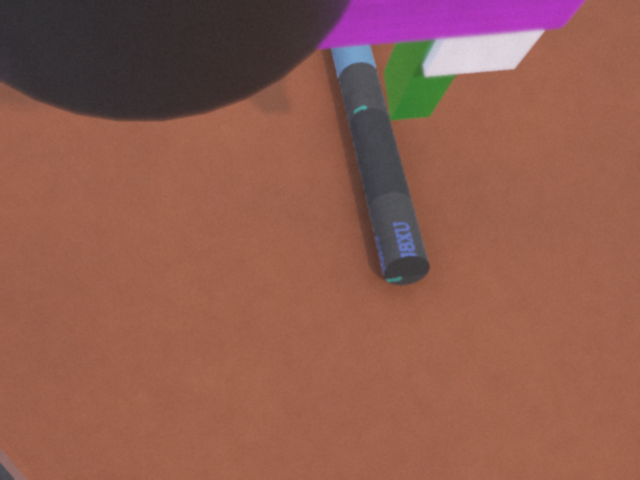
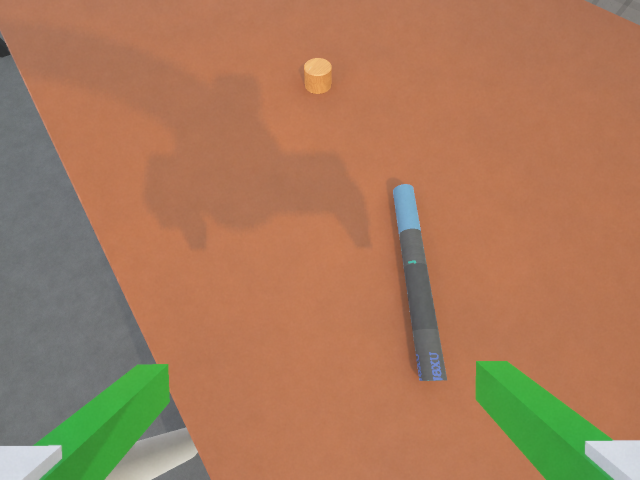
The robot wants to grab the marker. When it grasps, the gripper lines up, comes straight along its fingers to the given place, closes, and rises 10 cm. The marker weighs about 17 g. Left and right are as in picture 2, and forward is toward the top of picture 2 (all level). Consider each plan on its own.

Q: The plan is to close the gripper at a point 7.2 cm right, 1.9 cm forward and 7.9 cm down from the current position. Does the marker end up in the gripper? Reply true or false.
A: true

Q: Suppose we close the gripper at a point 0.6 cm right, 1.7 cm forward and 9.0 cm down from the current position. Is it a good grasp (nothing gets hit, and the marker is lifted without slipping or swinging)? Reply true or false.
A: false

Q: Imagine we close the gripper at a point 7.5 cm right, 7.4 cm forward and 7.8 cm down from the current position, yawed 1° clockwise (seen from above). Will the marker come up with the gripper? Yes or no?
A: Yes

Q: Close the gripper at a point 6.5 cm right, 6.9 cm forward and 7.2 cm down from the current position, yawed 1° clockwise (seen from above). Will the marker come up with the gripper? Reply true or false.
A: false

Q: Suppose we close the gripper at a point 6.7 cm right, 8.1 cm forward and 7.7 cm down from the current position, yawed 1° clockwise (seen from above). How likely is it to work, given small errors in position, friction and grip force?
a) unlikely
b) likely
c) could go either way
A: c

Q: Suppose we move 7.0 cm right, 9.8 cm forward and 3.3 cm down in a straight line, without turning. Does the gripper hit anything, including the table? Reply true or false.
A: false

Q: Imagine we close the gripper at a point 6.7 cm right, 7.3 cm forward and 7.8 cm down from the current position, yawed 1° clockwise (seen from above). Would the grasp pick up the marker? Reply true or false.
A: true

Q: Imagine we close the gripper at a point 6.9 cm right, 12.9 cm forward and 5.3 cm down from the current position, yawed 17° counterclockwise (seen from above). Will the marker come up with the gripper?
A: No.

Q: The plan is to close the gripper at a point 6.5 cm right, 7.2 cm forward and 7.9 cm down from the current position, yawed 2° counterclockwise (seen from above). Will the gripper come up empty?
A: No

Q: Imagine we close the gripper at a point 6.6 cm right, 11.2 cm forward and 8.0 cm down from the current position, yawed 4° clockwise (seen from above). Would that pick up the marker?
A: Yes

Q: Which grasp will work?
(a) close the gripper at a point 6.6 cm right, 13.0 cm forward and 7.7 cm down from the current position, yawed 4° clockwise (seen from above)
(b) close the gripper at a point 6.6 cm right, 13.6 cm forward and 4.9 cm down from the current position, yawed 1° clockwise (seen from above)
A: (a)
